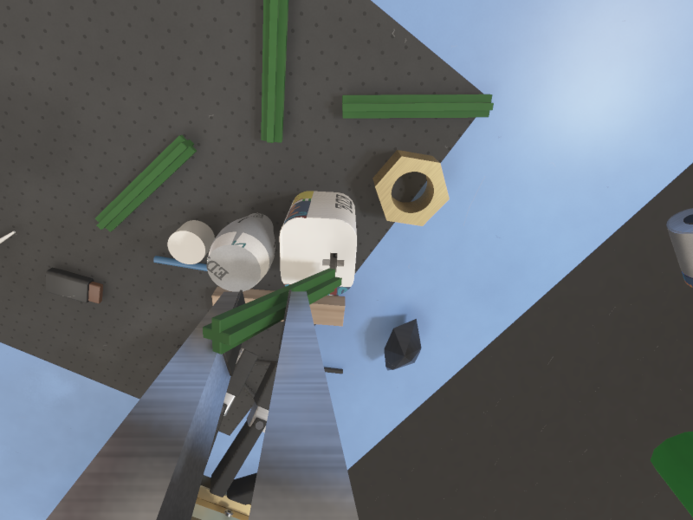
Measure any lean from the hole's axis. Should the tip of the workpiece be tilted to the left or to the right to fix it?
The tip should be tilted to the left.
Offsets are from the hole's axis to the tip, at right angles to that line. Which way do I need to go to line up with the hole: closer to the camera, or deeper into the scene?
Closer to the camera.
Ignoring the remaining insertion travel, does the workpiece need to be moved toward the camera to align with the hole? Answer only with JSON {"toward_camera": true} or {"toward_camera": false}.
{"toward_camera": true}
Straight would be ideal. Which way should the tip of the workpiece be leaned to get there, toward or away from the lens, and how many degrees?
Toward the lens, 14°
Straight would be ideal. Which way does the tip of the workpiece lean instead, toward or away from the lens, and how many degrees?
Away from the lens, 14°
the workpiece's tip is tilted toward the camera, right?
no
